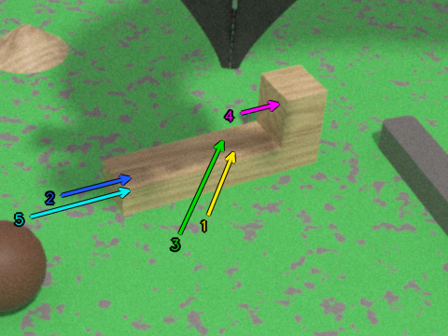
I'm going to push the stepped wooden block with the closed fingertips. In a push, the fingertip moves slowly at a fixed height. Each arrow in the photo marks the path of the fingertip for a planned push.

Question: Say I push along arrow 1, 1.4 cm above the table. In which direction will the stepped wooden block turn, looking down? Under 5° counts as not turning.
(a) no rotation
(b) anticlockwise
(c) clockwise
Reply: c
